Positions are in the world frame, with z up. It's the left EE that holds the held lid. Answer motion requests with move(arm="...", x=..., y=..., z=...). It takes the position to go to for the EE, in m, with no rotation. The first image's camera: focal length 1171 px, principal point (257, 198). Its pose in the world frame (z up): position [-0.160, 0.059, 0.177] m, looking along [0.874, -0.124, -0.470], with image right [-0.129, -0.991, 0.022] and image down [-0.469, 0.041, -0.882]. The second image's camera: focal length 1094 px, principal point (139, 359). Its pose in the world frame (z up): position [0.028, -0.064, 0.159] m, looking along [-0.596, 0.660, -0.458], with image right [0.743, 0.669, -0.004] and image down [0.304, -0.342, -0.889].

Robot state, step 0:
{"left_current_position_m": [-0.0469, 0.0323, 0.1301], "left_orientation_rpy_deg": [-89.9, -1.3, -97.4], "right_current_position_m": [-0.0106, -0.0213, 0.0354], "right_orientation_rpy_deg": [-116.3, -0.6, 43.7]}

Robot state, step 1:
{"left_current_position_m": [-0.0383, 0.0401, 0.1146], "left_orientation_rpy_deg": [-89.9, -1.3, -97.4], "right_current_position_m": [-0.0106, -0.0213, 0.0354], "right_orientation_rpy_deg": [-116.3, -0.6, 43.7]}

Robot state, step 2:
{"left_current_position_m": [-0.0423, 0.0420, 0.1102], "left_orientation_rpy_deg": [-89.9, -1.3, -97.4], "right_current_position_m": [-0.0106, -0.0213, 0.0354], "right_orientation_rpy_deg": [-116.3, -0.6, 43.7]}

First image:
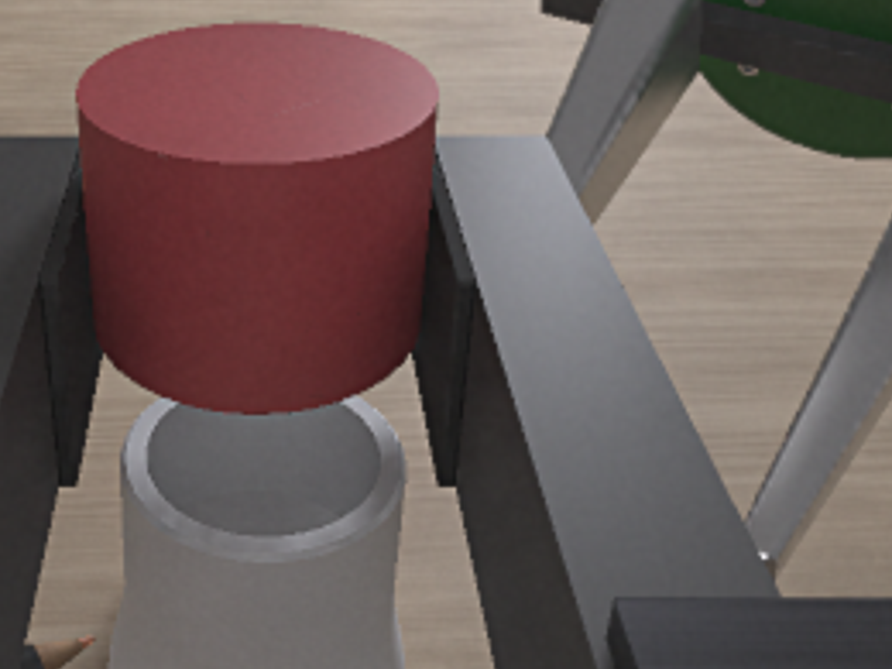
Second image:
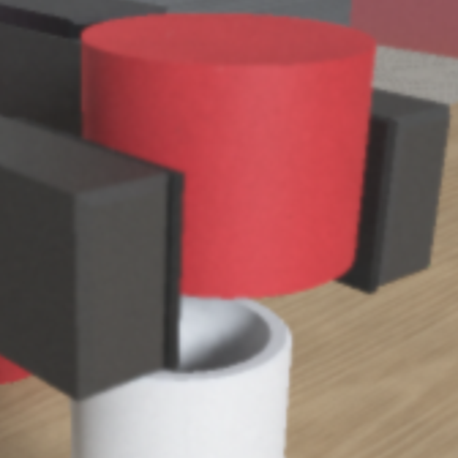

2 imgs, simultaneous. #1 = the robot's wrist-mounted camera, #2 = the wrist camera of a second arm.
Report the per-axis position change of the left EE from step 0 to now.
[0.0046, 0.0097, -0.0199]
